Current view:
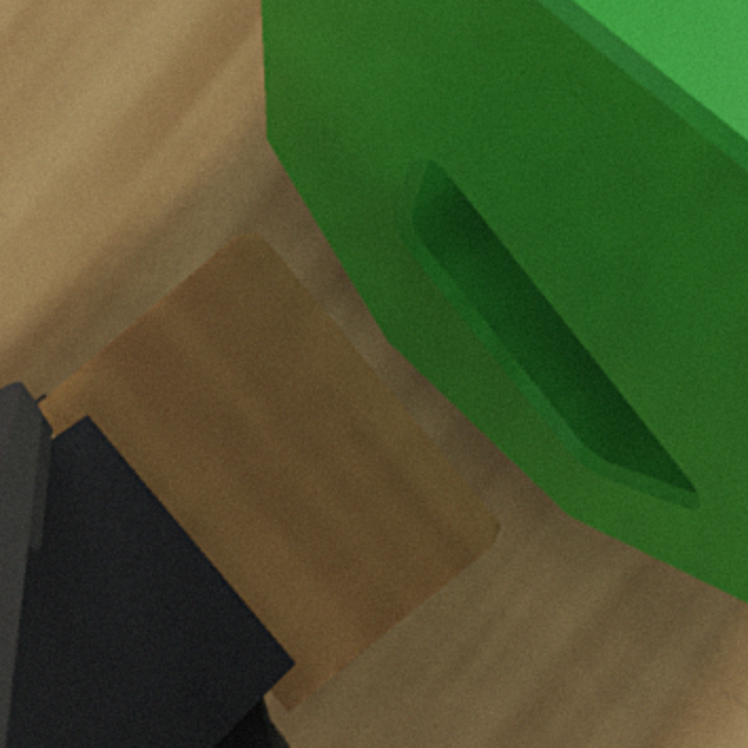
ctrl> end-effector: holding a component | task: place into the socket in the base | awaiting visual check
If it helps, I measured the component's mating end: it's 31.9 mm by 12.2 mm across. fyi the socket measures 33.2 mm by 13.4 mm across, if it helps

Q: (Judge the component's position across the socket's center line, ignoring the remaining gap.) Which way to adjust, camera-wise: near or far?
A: Near.

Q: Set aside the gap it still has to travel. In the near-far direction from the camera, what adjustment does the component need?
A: Move it nearer the camera.

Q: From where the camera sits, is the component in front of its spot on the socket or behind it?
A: behind

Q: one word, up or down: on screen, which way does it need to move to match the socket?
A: down

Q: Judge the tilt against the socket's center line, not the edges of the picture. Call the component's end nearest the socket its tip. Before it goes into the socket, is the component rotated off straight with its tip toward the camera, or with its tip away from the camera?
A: It's rotated with its tip toward the camera.

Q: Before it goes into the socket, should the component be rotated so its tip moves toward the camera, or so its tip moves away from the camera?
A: It should be rotated so its tip moves away from the camera.
